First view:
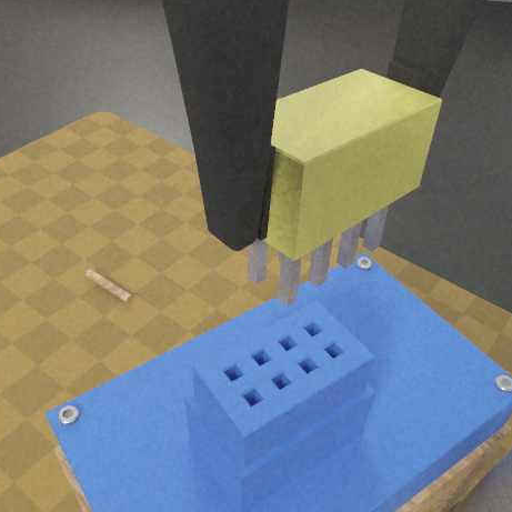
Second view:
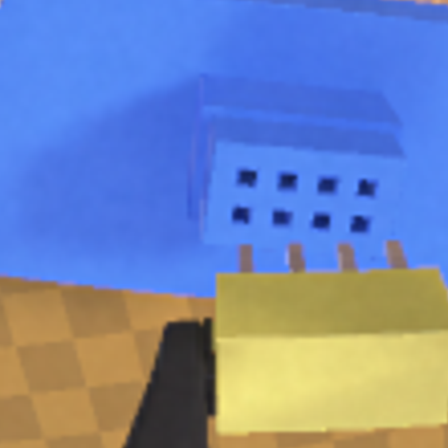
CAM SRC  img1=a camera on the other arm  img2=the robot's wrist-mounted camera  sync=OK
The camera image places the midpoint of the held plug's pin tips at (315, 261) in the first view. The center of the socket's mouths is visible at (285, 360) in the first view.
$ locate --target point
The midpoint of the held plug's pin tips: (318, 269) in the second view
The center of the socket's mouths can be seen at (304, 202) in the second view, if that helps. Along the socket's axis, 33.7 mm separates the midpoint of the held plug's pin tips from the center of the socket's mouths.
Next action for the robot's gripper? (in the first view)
Swing the held plug's back end 4 deg toward the viewer, pivoting on its leading end. Twist it 8 deg clockwise, as seen from its back end. Move the held plug 3.8 mm to the left. Then slide it straight in.
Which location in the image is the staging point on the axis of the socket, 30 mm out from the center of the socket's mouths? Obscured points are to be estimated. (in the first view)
(295, 271)
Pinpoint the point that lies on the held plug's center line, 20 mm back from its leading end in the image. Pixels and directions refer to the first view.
(328, 170)
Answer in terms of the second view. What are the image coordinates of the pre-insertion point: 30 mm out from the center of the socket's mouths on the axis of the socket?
(326, 275)
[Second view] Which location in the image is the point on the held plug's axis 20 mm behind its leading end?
(329, 340)
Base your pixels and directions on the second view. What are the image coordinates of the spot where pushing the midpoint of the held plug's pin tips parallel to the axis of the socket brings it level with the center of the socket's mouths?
(294, 188)
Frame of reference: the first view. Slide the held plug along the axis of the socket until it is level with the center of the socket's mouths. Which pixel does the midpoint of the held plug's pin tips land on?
(300, 364)
